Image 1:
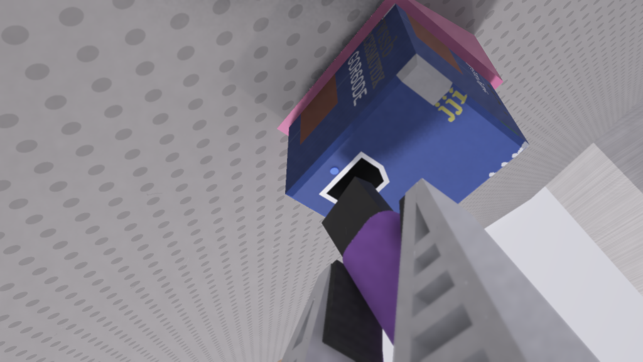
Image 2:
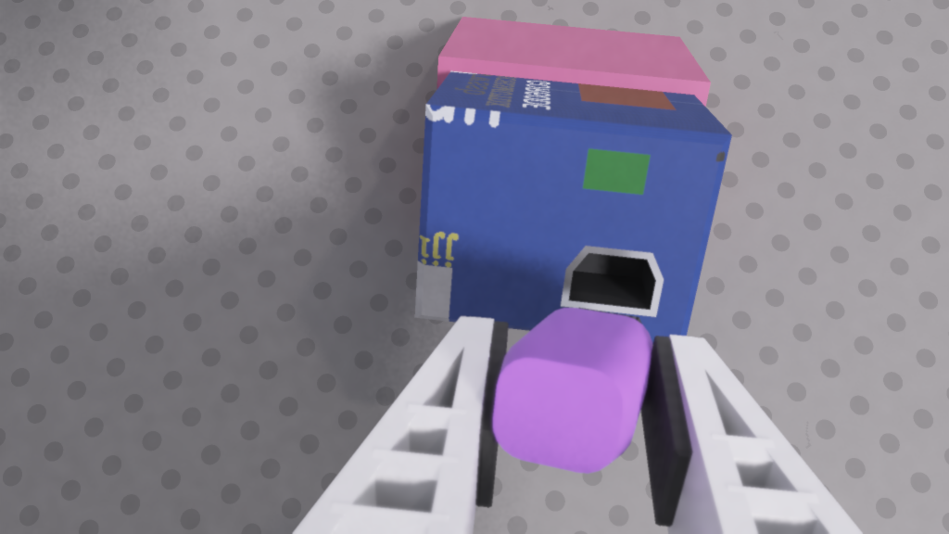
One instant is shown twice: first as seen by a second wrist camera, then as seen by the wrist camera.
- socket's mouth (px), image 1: (357, 184)
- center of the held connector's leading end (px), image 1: (351, 204)
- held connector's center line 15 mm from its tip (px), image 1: (382, 248)
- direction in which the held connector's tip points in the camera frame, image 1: [-0.38, -0.55, 0.74]
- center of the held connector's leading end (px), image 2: (605, 338)
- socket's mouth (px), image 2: (613, 280)
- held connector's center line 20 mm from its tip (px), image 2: (585, 369)
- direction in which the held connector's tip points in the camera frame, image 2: [0.29, -0.10, 0.95]
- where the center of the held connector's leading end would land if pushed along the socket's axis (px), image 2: (600, 303)
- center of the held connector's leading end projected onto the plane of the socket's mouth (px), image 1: (347, 172)

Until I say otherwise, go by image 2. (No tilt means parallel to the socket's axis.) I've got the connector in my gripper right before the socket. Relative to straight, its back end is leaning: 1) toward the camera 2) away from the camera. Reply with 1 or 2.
1

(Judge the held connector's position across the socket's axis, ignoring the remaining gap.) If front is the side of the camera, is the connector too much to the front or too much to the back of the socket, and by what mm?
Too much to the back, 4 mm.

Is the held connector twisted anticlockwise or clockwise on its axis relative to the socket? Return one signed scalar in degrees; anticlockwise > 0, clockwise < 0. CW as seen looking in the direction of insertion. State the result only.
2

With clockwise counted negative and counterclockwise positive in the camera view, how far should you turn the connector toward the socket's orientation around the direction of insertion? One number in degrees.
-2°

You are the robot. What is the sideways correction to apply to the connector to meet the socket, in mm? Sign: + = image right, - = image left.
+3 mm

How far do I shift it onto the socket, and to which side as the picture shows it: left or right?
3 mm to the right
